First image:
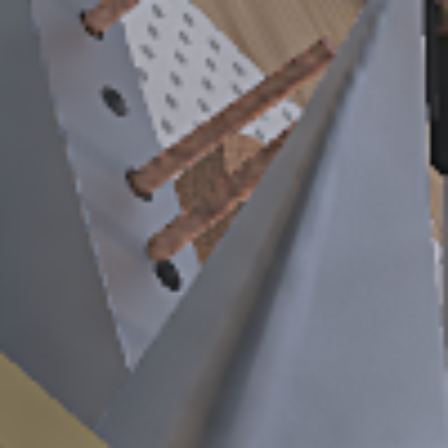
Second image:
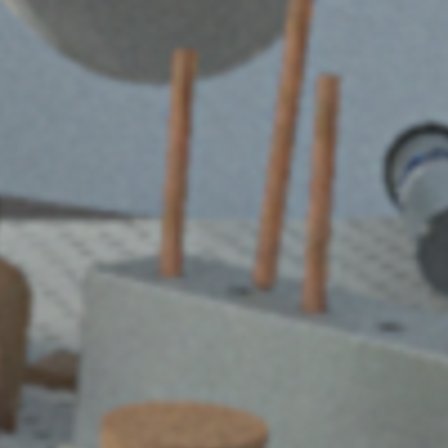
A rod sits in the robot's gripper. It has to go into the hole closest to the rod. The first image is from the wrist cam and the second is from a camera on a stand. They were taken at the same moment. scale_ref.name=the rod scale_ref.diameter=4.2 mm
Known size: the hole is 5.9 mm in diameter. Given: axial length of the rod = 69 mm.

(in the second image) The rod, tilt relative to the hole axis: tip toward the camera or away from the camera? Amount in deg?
away, 3.5°
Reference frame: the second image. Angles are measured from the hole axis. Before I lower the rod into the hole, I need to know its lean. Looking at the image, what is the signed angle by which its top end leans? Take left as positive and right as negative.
-3.8°
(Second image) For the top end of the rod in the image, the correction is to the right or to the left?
left
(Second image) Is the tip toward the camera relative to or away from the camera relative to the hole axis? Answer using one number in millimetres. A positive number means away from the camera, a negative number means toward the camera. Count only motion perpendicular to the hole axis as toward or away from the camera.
1
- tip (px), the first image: [150, 255]
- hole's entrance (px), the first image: [167, 273]
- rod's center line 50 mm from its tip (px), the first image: [401, 53]
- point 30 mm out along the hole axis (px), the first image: [319, 174]
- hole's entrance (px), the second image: [240, 291]
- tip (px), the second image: [262, 290]
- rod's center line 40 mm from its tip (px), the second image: [293, 64]
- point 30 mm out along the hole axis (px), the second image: [252, 118]
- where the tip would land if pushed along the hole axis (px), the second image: [262, 291]
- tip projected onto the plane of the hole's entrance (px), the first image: [149, 256]
